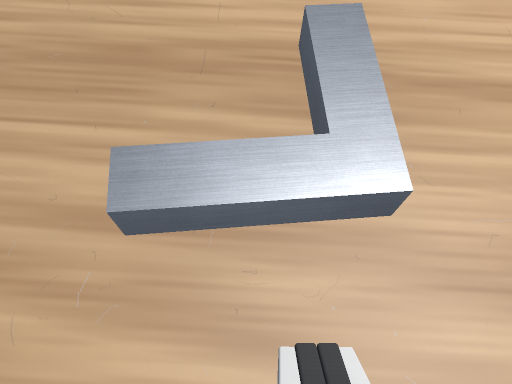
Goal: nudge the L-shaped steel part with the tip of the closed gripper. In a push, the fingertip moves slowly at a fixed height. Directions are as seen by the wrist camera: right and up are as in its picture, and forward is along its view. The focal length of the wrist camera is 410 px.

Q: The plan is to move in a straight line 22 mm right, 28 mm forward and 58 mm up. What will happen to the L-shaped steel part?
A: It slides, and turns counterclockwise by about 15° (seen from above).

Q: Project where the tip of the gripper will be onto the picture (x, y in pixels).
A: (368, 160)

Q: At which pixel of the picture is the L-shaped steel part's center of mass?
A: (293, 140)

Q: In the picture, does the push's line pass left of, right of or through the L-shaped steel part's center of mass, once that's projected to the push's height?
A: Right of it

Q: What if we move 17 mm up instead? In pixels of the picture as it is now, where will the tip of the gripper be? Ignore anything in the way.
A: (314, 303)

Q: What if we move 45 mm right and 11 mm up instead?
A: (481, 327)
